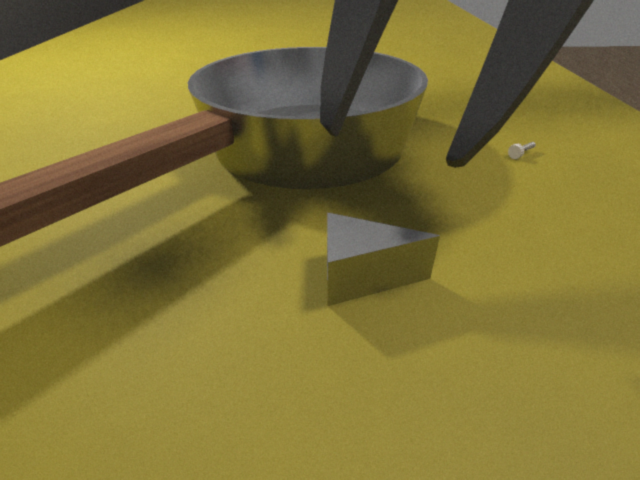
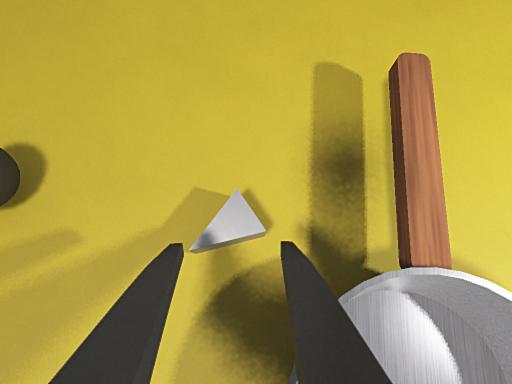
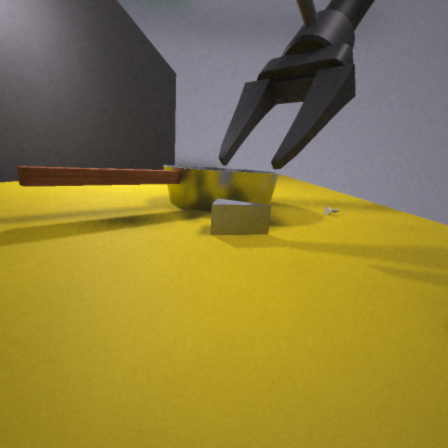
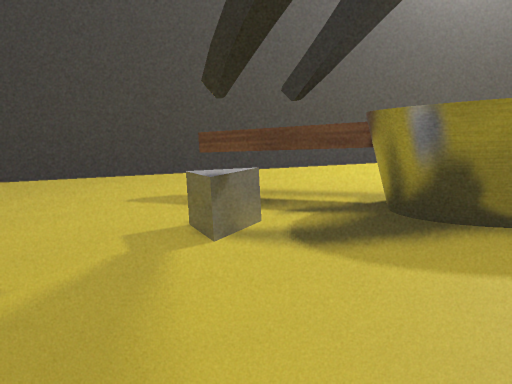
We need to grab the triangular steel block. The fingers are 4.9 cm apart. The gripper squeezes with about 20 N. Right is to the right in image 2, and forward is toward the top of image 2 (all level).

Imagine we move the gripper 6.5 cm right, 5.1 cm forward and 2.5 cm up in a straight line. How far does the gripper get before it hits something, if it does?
All the way
